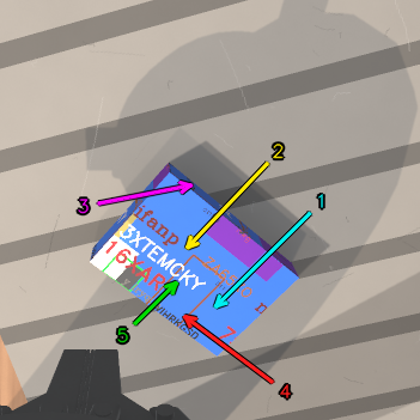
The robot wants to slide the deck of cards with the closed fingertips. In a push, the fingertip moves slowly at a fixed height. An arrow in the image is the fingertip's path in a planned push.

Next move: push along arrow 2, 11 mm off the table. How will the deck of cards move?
It slides, and turns counterclockwise by about 25° (seen from above).
